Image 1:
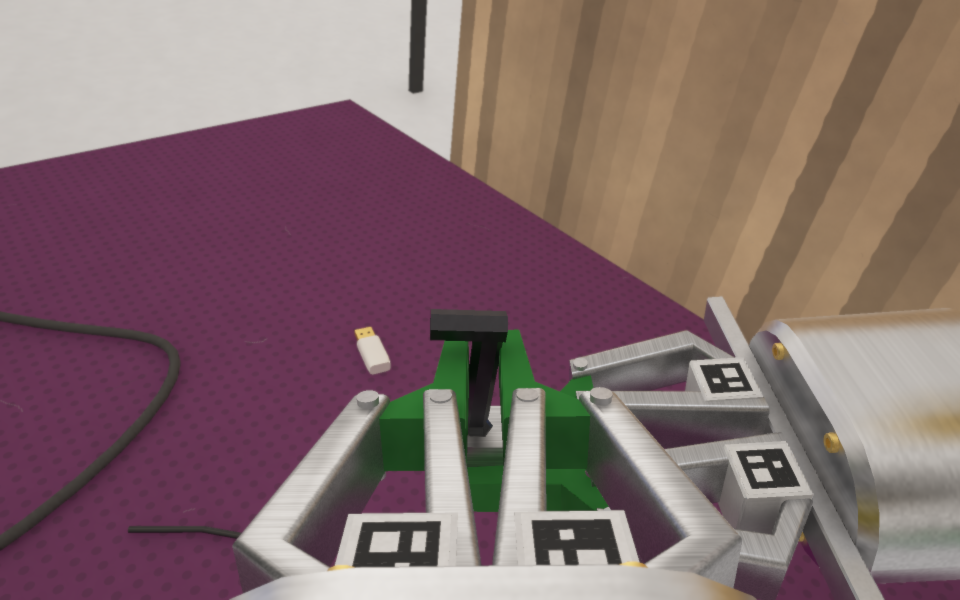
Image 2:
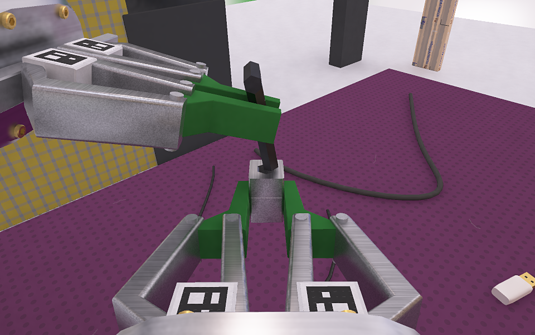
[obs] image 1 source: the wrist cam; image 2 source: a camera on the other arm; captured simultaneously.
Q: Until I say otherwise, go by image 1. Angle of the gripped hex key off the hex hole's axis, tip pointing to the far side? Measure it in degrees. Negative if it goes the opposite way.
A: +10

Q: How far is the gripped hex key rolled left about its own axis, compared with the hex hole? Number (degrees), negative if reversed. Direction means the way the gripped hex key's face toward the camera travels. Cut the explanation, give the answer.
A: -2

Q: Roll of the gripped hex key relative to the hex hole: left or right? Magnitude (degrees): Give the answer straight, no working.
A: 2° right

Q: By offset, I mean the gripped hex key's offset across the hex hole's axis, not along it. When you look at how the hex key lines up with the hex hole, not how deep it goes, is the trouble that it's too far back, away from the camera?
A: Yes
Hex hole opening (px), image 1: (476, 425)
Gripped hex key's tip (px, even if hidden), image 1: (475, 418)
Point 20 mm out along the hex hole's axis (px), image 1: (478, 373)
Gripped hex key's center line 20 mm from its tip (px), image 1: (481, 376)
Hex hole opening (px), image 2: (266, 168)
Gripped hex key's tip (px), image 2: (271, 166)
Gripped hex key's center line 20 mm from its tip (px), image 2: (262, 127)
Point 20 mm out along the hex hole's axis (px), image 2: (266, 127)
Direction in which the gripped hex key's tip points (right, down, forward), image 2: [0.18, 0.82, 0.55]
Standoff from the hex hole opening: 0.7 mm
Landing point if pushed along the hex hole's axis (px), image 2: (271, 168)
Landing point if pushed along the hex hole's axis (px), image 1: (475, 420)
